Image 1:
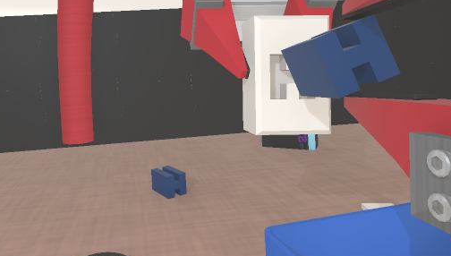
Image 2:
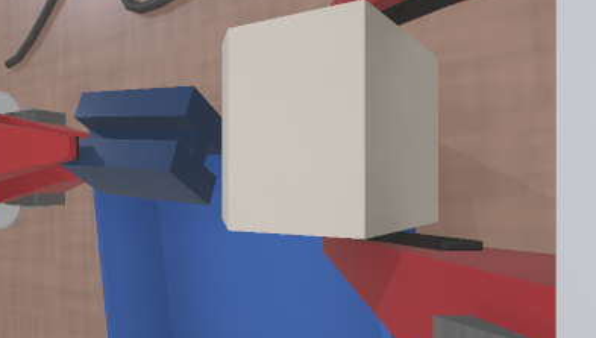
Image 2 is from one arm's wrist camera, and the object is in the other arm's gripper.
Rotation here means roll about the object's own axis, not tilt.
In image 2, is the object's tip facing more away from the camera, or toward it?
toward
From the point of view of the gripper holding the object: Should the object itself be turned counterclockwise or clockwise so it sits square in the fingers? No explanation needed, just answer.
clockwise
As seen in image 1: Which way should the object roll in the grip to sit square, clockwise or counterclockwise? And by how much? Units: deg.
22.2° clockwise
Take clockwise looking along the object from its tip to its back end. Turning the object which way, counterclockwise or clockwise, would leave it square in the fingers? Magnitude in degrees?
22.2° counterclockwise
